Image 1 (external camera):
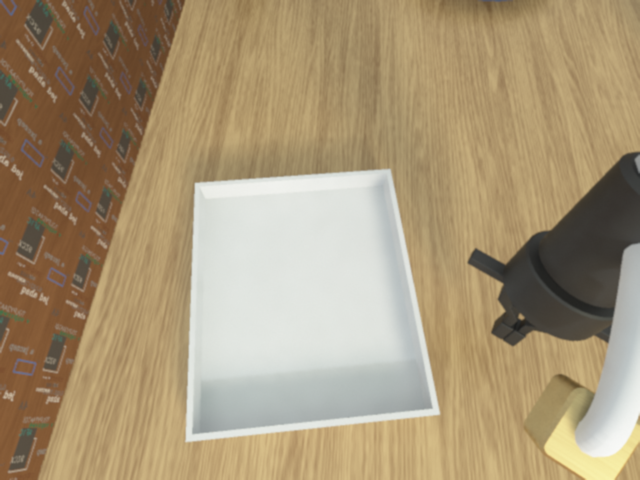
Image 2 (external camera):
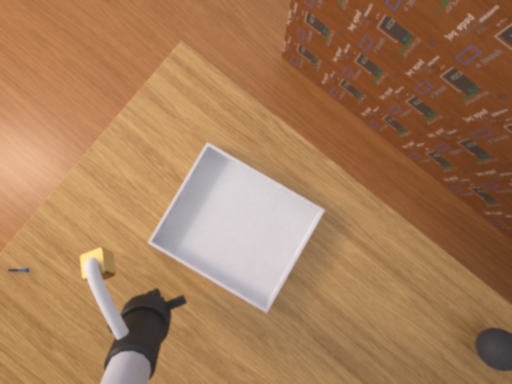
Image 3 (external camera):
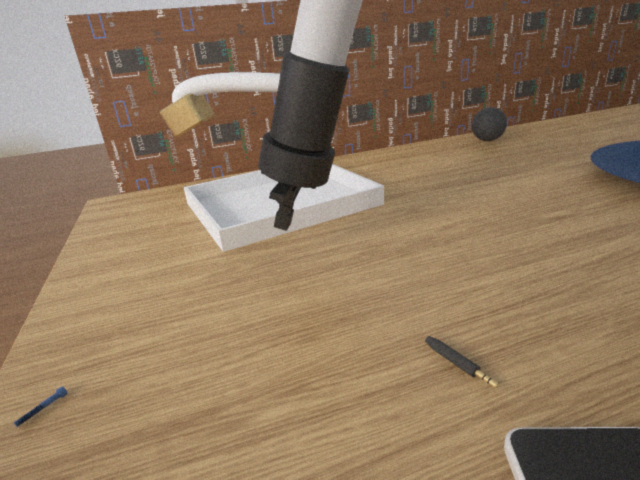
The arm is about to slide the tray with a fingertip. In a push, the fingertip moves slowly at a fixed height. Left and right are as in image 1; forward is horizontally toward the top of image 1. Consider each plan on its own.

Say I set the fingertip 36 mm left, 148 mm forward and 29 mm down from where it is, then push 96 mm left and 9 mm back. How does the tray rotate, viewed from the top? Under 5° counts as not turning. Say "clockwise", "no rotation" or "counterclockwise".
counterclockwise

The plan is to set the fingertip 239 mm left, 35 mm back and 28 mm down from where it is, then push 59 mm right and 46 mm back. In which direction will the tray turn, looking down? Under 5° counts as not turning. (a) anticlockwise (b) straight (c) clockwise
a

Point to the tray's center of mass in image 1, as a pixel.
(303, 291)

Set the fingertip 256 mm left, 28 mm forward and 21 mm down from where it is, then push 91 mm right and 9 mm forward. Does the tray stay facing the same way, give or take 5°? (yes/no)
yes

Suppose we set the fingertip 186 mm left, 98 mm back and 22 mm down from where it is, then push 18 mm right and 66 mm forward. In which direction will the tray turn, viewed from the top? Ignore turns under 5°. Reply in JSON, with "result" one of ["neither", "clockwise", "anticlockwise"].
{"result": "neither"}

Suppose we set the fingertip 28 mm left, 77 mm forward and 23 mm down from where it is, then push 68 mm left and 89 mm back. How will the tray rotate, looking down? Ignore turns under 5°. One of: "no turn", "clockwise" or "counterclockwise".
clockwise

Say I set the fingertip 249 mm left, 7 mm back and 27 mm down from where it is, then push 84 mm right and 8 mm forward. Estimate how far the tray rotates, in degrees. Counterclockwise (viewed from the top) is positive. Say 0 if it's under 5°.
17

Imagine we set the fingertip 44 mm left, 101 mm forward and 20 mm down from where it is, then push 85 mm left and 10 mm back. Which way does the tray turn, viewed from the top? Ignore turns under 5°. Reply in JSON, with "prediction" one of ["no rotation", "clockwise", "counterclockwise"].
{"prediction": "counterclockwise"}

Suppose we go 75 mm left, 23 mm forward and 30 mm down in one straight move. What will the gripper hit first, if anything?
The tray
